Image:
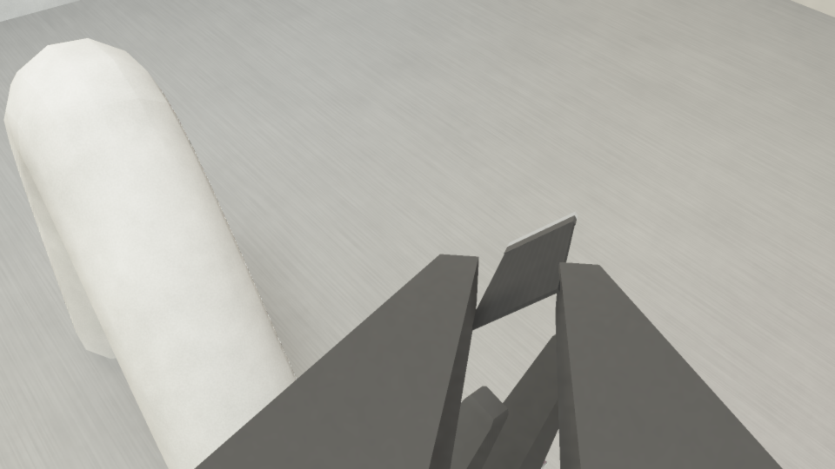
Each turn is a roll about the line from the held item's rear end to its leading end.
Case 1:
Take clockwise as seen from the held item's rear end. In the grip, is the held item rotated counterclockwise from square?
yes
